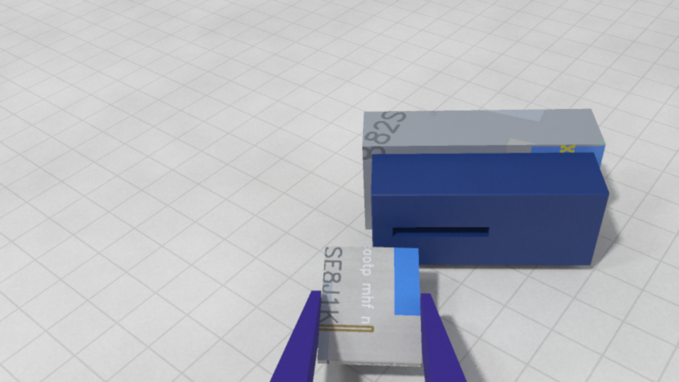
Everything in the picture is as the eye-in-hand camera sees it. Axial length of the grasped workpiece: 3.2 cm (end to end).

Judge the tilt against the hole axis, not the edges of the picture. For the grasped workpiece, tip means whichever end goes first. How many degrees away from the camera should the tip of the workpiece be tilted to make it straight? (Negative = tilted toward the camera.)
10°
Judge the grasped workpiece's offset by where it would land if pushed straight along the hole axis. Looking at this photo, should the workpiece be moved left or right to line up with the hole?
It should be moved right.
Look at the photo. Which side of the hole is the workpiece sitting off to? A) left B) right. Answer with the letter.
A
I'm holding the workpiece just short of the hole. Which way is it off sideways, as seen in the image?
Left.
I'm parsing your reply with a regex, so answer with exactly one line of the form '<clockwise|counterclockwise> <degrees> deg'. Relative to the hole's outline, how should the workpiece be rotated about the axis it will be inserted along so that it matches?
counterclockwise 2 deg
